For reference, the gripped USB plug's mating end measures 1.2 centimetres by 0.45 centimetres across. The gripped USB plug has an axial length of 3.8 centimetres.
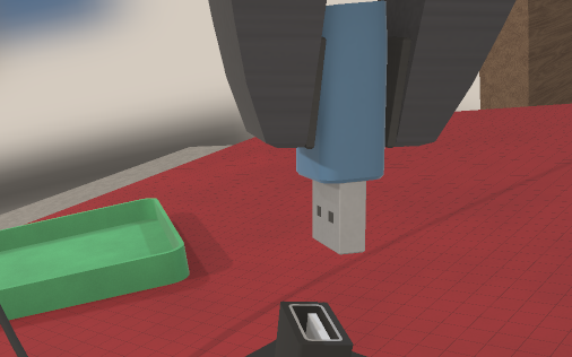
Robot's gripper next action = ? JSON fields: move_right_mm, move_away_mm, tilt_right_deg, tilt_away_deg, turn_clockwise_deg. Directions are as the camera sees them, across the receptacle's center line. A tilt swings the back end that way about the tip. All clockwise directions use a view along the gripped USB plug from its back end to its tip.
{"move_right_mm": -2.1, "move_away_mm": -10.9, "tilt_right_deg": 7, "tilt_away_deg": -3, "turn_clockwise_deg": 7}
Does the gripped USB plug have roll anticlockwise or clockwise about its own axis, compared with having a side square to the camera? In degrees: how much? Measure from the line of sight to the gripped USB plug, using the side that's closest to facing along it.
Anticlockwise, 23°
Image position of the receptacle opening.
(314, 321)
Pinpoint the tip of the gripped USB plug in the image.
(337, 245)
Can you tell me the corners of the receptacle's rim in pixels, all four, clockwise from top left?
(291, 305), (319, 305), (340, 340), (307, 339)
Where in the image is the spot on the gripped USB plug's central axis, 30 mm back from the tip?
(338, 62)
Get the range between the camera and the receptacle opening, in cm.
10.8 cm
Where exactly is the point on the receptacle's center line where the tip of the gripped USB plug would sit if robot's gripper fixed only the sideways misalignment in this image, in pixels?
(321, 265)
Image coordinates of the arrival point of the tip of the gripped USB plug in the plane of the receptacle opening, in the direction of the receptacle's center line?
(330, 297)
